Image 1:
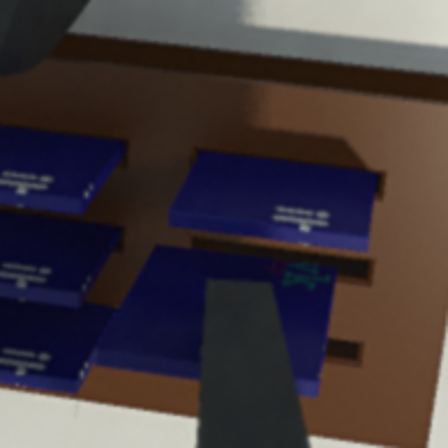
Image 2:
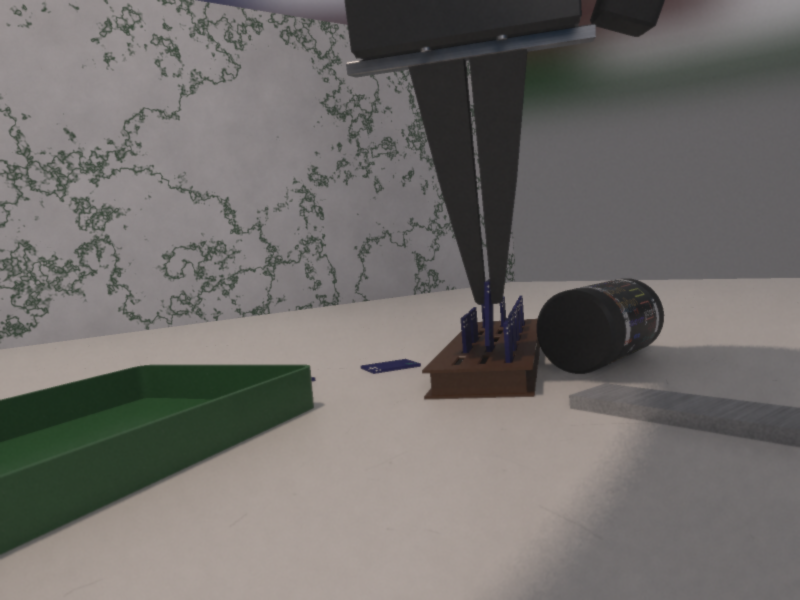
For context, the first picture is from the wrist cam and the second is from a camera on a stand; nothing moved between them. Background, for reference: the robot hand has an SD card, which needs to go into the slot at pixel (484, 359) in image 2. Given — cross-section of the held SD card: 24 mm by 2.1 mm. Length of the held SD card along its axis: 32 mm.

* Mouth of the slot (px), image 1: (278, 260)
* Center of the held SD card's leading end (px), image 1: (245, 262)
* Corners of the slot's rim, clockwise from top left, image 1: (189, 238), (369, 262), (367, 282), (188, 258)
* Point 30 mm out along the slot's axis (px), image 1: (245, 371)
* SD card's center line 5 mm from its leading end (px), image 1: (240, 276)
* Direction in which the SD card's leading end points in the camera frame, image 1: [0.15, -0.31, 0.94]
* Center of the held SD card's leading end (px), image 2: (489, 342)
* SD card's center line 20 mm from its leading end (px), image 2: (489, 303)
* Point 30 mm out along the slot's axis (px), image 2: (479, 300)
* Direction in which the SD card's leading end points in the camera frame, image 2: [0.02, 0.99, 0.10]
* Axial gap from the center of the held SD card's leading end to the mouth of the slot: 8.0 mm
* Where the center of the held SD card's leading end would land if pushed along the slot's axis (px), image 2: (490, 357)
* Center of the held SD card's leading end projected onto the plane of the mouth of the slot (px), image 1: (254, 237)
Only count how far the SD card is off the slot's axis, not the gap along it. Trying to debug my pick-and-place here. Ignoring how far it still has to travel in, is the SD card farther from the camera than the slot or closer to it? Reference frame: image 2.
Farther
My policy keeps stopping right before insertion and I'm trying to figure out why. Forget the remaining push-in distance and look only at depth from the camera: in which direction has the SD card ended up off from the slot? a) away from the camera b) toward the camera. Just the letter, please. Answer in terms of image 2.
a
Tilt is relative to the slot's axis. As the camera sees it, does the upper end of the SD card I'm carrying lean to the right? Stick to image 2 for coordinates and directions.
Yes
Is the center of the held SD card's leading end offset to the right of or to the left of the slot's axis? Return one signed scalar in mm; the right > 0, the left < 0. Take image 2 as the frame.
3.3
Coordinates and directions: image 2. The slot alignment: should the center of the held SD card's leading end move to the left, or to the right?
Left
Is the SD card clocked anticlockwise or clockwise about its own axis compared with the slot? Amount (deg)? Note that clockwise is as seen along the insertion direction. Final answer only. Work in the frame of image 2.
0.0°
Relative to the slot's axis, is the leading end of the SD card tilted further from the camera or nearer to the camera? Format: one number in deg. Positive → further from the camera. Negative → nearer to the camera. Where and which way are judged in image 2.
1.0
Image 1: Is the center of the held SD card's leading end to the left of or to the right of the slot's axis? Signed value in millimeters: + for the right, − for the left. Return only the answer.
-4.0
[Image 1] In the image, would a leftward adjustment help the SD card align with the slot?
No
